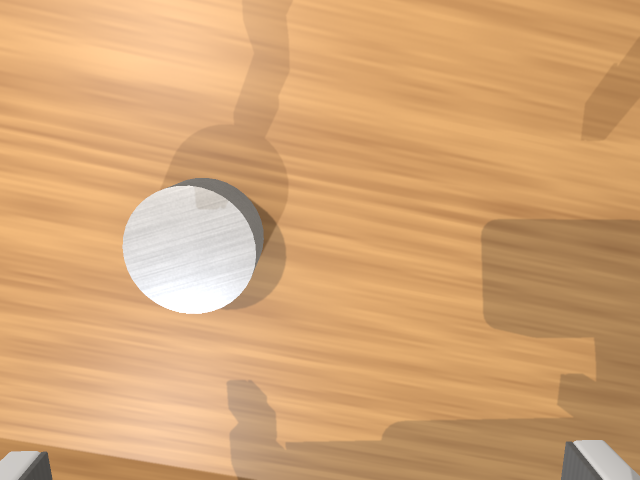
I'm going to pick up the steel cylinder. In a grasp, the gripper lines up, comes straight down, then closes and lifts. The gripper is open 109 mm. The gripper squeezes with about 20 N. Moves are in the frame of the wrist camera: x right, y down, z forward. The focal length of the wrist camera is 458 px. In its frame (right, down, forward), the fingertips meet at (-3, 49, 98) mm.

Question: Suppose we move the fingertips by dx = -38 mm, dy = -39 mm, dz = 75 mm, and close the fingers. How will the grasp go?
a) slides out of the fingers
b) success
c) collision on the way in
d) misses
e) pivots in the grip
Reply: b

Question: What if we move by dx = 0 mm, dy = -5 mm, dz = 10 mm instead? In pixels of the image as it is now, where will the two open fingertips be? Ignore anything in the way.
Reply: (77, 433) and (539, 424)
